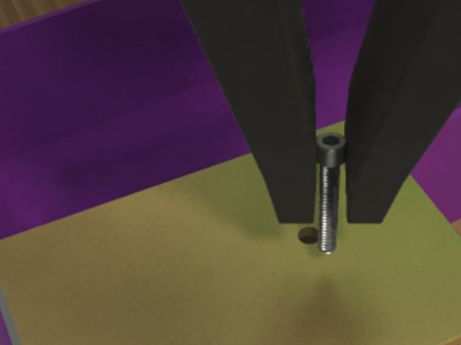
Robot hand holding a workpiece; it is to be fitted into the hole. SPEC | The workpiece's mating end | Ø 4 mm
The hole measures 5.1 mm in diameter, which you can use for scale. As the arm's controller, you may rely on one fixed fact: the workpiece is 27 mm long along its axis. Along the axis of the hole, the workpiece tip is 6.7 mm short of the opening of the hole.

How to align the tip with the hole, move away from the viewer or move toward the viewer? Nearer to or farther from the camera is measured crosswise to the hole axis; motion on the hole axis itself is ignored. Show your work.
Tip at (326, 247), hole at (309, 235)
Gap along the axis ≈ 6.7 mm
Pushed straight in, it lands at (325, 267)
Its miss has a component of 31.0 px toward the viewer
Scale that way ≈ 3.61 px/mm
Offset = 31.0 / 3.61 = 8.6 mm
=> away

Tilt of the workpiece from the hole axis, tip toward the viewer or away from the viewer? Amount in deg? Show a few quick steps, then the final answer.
If it were straight, the workpiece would be seen about 39° from end-on
It's seen about 46° from end-on
Its back end leans 46 - 39 = 7° away from the viewer, so its tip points toward the viewer
=> 7 degrees toward
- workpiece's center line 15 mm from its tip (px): (329, 192)
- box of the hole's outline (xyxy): [297, 226, 320, 244]
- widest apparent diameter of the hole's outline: 23 px
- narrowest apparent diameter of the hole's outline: 18 px
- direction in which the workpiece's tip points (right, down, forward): [0.00, 0.73, 0.68]
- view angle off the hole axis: 39 degrees
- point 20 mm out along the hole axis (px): (310, 172)
